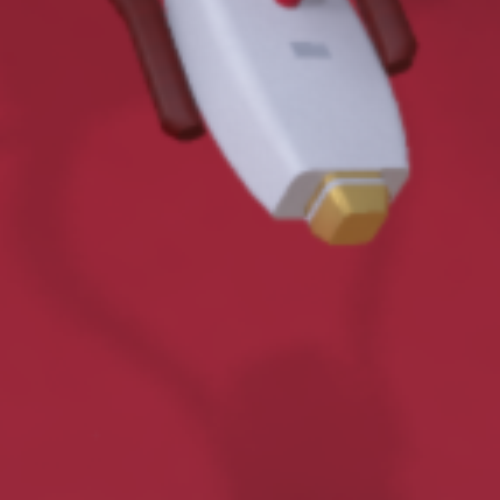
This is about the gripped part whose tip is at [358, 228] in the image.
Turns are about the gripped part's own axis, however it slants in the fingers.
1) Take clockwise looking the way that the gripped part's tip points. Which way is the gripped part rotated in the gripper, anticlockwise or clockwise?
anticlockwise
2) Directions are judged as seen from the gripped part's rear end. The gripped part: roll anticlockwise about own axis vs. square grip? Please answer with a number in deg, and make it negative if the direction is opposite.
30.6
